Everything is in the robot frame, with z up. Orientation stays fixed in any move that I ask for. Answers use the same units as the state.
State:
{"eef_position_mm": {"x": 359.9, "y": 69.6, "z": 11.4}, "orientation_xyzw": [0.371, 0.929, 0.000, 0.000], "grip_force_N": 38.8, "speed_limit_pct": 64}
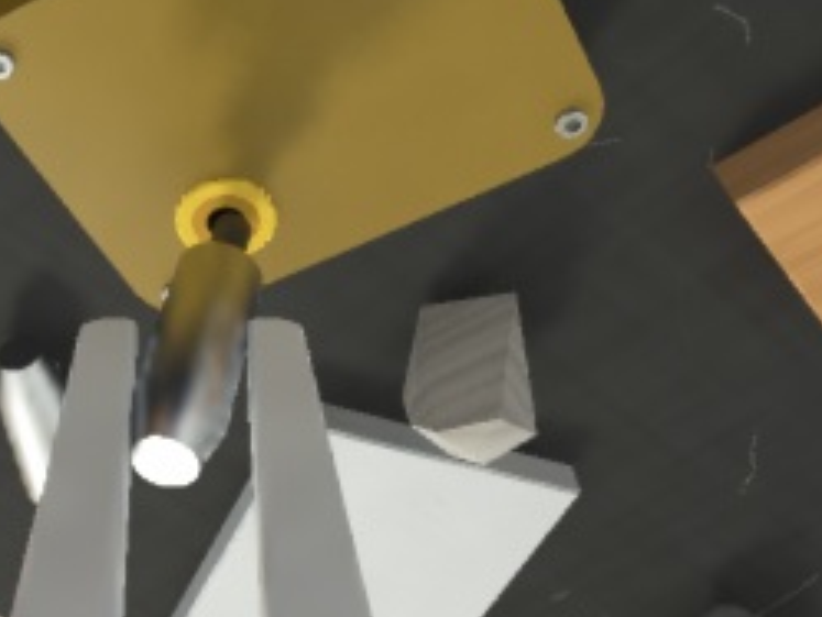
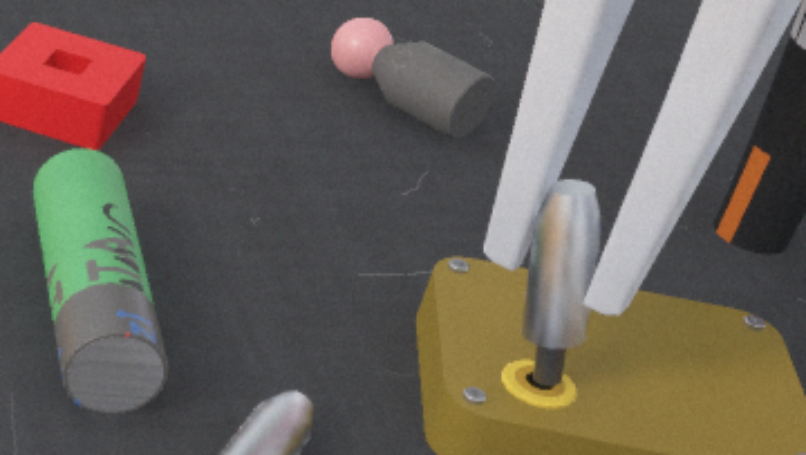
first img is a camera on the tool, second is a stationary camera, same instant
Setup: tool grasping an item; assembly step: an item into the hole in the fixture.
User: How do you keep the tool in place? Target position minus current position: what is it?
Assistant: {"x": 0.0, "y": 0.0, "z": 0.0}
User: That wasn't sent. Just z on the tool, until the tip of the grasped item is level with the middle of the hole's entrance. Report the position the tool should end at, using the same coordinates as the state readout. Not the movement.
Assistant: {"x": 359.9, "y": 69.6, "z": 10.8}
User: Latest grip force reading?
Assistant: 38.8 N
